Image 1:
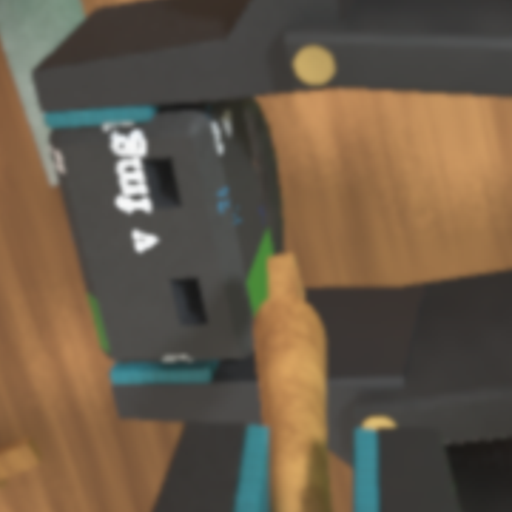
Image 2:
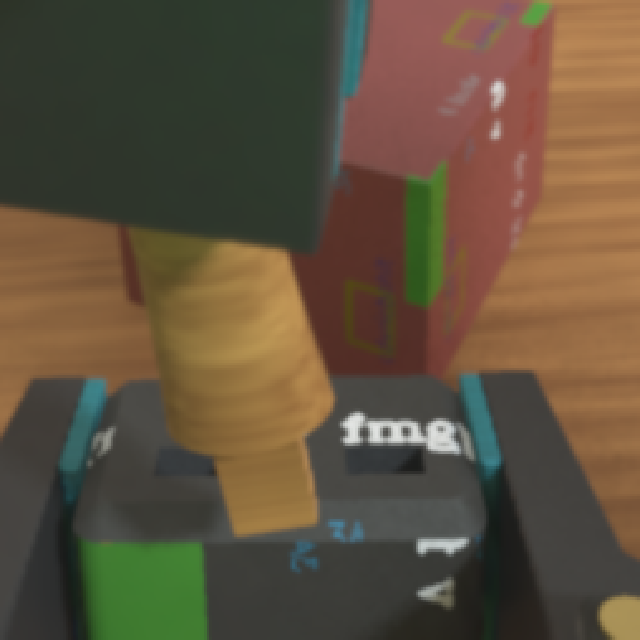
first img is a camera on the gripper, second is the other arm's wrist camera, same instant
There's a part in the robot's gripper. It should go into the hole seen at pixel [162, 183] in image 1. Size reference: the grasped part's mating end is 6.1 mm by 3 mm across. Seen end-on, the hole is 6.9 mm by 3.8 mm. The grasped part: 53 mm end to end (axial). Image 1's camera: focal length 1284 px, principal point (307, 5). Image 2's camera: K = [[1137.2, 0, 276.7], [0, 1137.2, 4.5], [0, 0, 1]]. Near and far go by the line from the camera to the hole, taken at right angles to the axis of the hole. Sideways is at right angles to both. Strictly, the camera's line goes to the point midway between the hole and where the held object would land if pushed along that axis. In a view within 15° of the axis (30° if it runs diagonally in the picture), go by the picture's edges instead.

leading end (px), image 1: (285, 274)
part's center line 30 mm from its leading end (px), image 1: (297, 471)
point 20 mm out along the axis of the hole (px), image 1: (111, 270)
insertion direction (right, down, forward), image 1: [0.17, -0.34, 0.92]
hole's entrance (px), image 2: (384, 459)
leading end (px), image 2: (276, 513)
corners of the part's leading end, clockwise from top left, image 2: (235, 502), (315, 490), (318, 525), (235, 537)
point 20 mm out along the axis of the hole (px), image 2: (384, 257)
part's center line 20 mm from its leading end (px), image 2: (225, 311)
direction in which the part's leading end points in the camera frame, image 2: [0.17, 0.87, 0.46]
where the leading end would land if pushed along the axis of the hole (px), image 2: (278, 597)
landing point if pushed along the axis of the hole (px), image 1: (297, 241)
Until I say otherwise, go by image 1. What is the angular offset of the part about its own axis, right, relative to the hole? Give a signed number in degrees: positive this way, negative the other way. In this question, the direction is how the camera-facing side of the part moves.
-2.3
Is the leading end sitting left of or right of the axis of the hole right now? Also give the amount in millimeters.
right, 17.9 mm
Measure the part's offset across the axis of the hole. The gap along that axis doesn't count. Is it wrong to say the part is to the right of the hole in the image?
No
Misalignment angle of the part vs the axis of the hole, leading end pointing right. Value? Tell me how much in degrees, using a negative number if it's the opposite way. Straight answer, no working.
-13.9
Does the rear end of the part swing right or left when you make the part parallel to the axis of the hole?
left
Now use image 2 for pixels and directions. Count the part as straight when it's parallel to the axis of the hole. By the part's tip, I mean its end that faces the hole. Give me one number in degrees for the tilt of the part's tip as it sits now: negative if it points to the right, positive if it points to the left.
-7.6°
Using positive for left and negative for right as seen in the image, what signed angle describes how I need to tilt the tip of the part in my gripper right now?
7.6°
